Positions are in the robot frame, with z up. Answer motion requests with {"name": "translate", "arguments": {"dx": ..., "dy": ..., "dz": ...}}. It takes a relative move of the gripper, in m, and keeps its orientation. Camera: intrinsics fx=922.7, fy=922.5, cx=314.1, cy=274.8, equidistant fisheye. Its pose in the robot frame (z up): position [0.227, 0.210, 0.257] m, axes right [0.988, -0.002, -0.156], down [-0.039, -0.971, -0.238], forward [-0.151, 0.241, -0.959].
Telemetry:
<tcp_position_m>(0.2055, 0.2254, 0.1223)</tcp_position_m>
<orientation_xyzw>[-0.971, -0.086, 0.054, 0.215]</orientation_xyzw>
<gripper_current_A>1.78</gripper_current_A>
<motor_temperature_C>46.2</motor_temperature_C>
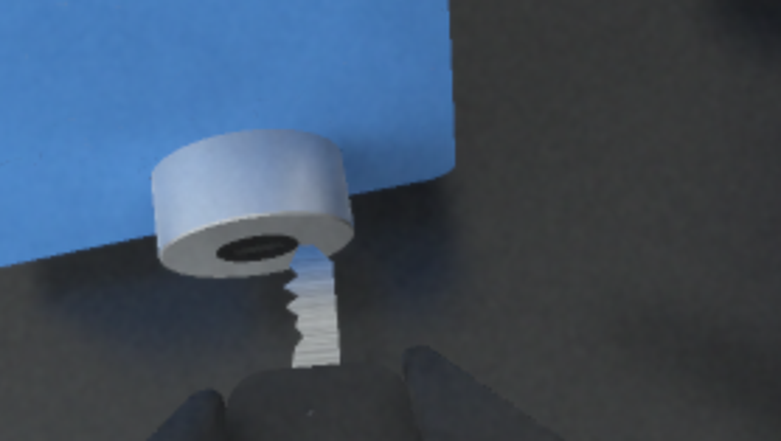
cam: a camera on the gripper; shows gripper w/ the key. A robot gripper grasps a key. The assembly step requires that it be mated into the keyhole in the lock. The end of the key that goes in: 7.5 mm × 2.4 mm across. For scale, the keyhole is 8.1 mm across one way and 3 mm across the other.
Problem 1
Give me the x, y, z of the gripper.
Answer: (0.2055, 0.2254, 0.1223)
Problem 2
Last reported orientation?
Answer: [-0.971, -0.086, 0.054, 0.215]
